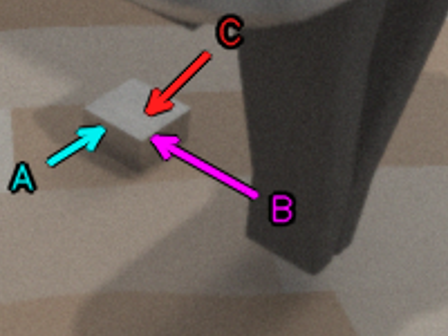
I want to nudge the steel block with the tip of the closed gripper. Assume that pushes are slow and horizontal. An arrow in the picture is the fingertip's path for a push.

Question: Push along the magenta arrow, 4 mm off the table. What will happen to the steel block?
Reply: It slides along with almost no turn.

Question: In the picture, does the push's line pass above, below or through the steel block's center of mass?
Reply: Through it

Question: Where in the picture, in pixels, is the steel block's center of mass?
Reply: (136, 124)

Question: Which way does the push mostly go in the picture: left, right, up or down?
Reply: left

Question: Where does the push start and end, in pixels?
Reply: From (254, 195) to (155, 139)
